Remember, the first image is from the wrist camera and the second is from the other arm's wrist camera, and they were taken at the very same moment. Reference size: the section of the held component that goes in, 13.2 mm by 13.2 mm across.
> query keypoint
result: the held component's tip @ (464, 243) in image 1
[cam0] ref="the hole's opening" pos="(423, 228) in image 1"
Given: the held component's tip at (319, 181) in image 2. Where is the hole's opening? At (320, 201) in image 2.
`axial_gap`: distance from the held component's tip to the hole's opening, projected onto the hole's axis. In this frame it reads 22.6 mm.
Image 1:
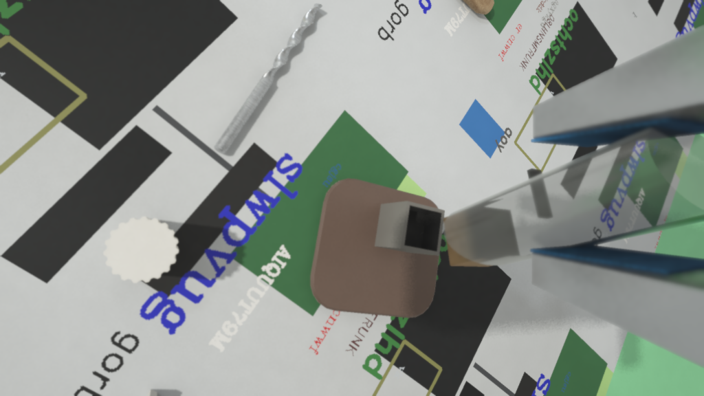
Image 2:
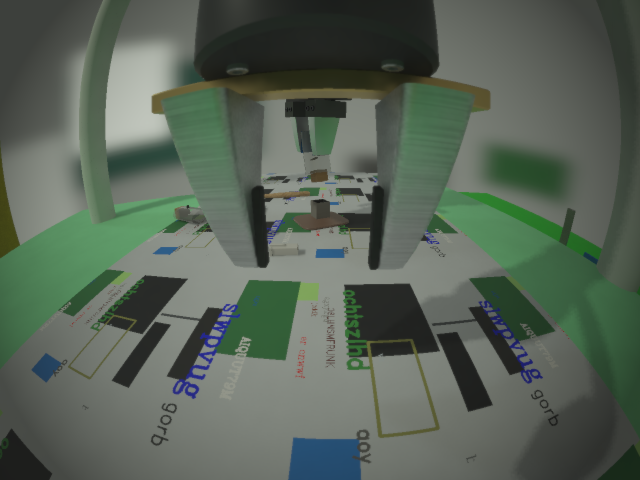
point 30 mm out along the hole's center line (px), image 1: (491, 228)
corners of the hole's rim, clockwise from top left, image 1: (409, 205), (441, 213), (436, 251), (404, 245)
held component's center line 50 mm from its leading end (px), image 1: (671, 177)
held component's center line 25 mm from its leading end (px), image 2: (316, 158)
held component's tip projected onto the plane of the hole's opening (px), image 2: (320, 202)
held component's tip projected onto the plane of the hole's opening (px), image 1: (416, 240)

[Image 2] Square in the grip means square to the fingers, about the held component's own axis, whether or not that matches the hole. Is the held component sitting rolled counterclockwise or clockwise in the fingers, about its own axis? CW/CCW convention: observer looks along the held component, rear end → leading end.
clockwise

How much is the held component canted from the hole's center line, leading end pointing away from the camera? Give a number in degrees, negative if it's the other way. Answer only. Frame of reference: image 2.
-13

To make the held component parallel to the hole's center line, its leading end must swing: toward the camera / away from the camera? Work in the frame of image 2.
away

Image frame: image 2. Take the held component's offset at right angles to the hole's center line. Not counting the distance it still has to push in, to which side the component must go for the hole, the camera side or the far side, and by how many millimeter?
To the far side, 5 mm.

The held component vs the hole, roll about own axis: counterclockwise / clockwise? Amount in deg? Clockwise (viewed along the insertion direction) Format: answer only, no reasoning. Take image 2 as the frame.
counterclockwise, 7°

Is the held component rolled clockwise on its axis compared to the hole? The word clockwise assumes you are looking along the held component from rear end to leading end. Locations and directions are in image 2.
no

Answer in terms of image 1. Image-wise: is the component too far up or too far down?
Too far down

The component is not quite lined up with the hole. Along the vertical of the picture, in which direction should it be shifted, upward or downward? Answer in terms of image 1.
Upward
